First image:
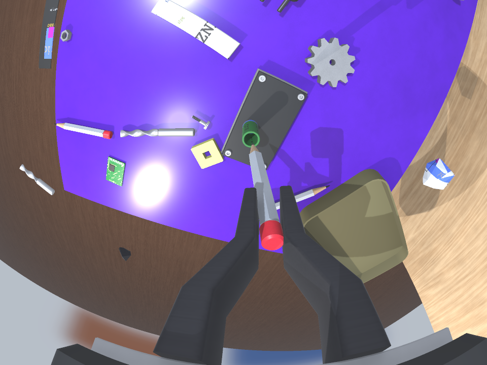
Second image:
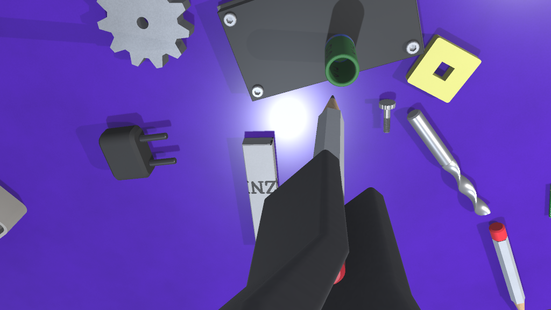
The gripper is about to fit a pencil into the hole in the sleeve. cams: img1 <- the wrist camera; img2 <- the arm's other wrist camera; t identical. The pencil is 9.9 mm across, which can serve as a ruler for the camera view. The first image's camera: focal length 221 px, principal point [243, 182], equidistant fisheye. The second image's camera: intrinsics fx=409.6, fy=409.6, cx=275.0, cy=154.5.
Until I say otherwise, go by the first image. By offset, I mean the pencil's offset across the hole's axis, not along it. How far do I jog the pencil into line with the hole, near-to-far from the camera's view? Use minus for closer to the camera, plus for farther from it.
+5.6 mm
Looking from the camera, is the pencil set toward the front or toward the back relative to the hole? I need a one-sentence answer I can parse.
It is set toward the front.
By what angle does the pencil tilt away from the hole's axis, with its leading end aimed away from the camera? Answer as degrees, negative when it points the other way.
0
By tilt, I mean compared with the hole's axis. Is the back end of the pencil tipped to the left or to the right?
right
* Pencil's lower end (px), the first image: [252, 143]
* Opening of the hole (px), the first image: [251, 139]
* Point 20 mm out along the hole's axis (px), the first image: [251, 148]
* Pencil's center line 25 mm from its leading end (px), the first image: [255, 157]
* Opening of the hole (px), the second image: [342, 71]
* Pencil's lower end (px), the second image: [332, 96]
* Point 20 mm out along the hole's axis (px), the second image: [343, 87]
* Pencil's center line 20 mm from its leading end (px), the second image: [331, 115]
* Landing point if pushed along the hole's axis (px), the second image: [331, 77]
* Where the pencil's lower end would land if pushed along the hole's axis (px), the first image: [251, 133]
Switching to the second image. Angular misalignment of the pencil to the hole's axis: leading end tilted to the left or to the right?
Right
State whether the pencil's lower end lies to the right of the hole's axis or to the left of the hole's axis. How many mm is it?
Left, 5.0 mm
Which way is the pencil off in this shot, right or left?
It's off to the left.
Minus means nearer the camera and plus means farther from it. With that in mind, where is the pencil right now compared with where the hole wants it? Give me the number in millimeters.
+2.6 mm
